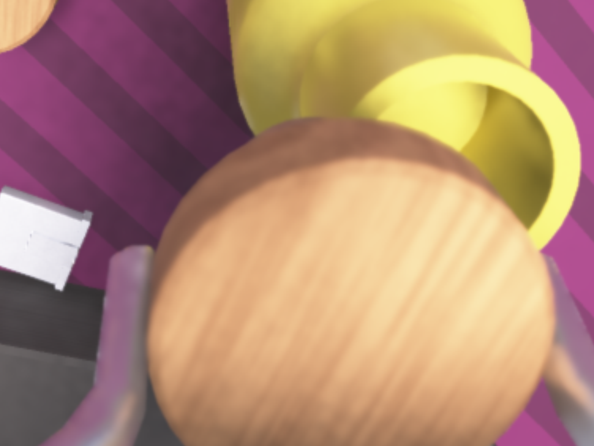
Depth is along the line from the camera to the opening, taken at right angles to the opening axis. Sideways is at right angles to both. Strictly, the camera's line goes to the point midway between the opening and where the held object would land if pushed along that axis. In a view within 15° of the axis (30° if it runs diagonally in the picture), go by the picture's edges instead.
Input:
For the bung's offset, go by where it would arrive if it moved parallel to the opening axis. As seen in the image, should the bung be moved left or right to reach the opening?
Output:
Right

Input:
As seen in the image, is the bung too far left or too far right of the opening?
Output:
Too far left

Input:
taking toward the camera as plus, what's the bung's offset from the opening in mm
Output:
+8.3 mm

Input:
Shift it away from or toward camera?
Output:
Away

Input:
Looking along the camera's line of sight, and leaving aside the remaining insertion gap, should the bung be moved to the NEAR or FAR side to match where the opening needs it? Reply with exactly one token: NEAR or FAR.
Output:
FAR
